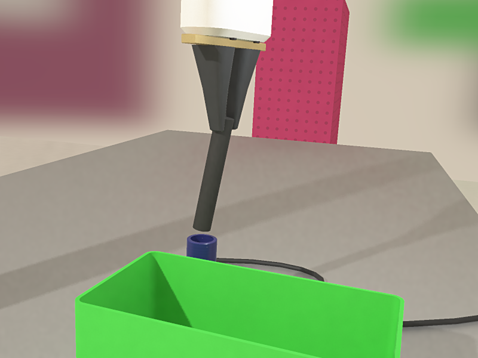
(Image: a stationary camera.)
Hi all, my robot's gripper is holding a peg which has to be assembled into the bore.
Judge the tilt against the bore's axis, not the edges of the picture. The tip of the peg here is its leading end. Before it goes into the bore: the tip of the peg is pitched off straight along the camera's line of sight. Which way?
Away from the lens
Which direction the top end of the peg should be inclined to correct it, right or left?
It should be inclined to the left.
